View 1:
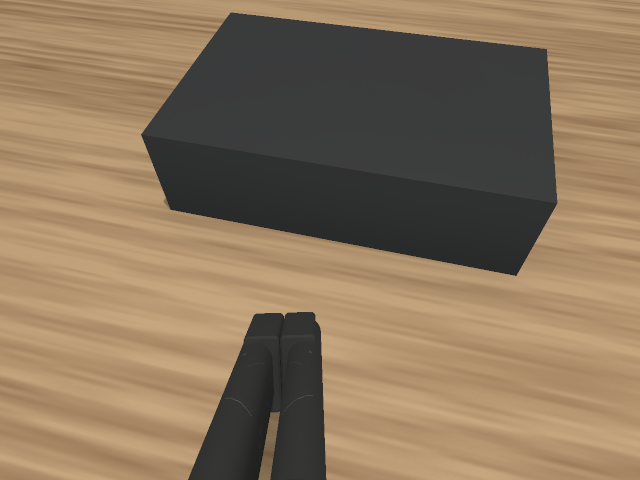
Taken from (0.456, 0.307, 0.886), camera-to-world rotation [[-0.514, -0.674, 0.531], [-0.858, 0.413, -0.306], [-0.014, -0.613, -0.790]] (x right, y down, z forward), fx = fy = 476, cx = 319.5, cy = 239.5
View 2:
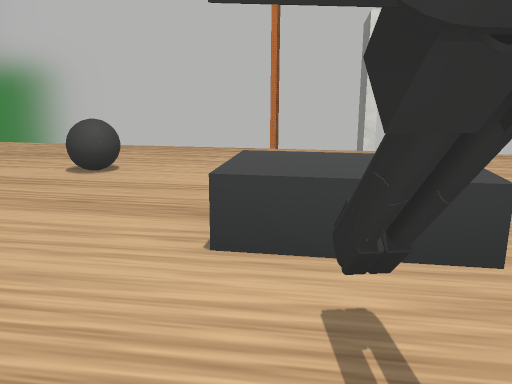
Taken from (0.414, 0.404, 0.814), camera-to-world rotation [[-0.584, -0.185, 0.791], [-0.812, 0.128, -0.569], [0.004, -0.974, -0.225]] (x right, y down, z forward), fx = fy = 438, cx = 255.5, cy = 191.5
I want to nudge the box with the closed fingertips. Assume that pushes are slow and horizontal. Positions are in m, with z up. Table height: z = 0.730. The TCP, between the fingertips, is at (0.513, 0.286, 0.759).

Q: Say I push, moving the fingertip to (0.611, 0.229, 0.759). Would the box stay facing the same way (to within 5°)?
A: No

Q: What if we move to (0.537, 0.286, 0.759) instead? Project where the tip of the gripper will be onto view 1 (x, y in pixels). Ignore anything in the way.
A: (250, 286)

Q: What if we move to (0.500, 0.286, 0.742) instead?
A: (309, 403)
